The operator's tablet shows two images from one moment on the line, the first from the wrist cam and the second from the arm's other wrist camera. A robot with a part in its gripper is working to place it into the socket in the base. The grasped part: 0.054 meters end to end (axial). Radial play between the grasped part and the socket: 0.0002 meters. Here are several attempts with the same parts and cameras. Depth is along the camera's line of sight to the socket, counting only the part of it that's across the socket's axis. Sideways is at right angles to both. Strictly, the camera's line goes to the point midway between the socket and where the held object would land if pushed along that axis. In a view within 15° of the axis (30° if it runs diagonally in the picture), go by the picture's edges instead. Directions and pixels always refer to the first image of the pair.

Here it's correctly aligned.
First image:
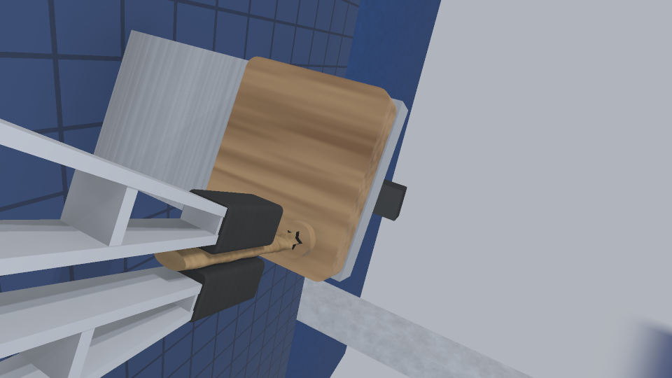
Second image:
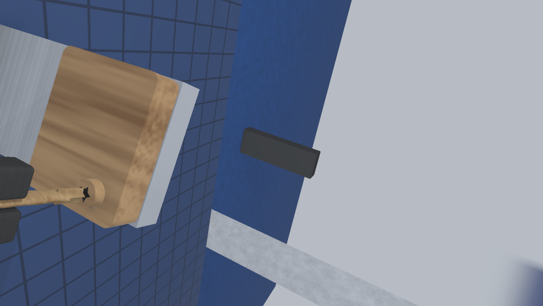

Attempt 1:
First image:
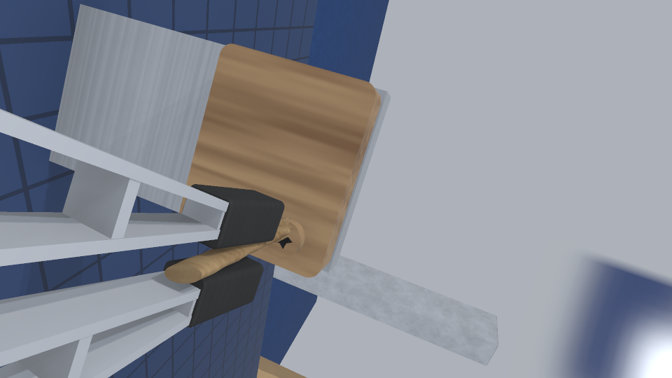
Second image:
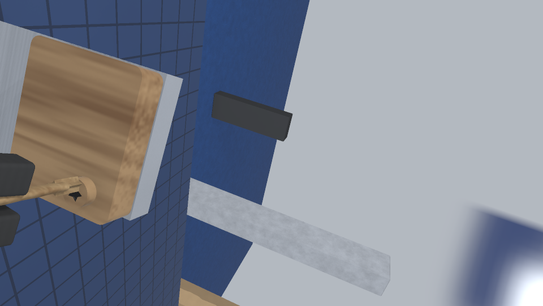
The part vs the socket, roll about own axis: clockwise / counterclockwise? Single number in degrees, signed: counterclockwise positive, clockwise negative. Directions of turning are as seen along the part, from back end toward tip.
20.4
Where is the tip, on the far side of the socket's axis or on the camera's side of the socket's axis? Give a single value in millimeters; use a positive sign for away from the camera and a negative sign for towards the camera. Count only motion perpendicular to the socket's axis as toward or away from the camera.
-3
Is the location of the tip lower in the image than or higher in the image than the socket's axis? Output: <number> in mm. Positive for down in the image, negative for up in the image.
-3
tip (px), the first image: (285, 226)
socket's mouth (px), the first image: (282, 238)
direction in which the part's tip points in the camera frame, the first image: [0.24, -0.07, 0.97]

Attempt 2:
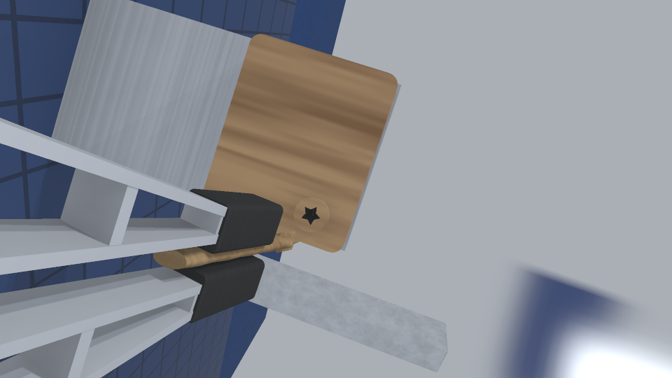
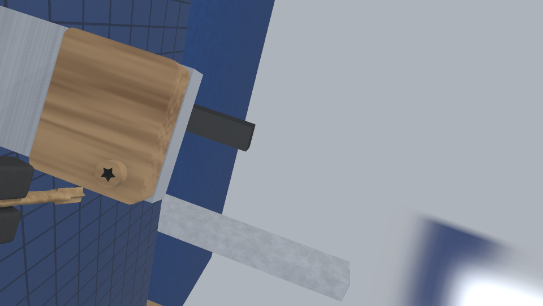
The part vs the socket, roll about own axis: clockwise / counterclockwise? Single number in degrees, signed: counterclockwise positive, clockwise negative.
9.7
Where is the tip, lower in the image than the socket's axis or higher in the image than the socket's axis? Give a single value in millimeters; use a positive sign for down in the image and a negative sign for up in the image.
7
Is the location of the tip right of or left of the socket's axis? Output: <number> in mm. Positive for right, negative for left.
-5
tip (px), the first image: (290, 239)
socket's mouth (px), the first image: (310, 215)
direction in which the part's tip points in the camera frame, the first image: [0.33, 0.06, 0.94]

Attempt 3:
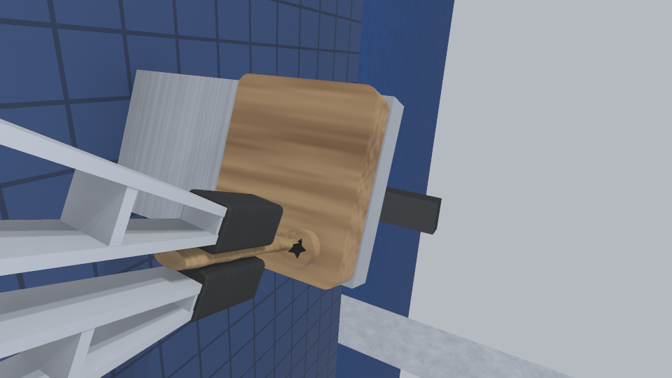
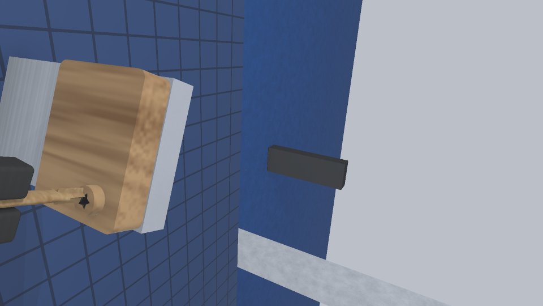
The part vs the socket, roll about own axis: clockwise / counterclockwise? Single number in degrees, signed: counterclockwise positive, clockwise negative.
-4.7
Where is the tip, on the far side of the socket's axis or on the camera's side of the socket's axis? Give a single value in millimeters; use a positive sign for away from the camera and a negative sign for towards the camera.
2
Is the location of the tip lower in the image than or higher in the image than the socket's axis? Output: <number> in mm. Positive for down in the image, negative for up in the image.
-3
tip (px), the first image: (290, 239)
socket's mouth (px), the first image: (296, 247)
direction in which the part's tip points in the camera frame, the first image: [0.33, 0.06, 0.94]

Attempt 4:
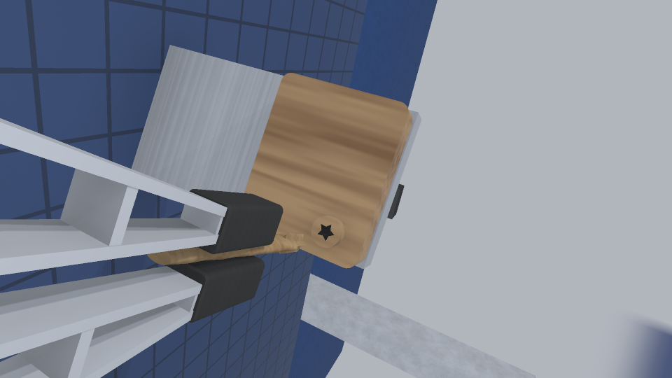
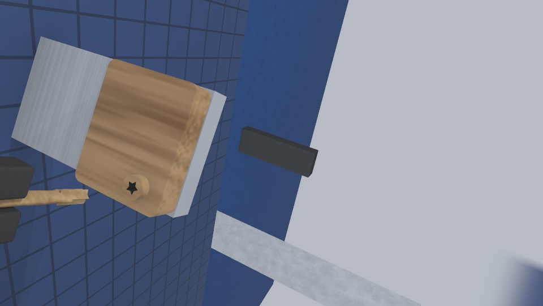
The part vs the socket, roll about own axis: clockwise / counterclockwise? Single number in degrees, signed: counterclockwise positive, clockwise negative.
-0.6
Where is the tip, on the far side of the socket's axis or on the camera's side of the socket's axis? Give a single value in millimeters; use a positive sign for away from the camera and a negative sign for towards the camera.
1
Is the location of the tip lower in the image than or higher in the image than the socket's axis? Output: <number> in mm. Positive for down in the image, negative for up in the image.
2
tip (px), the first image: (298, 241)
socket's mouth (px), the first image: (325, 231)
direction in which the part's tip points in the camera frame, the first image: [0.43, 0.08, 0.90]
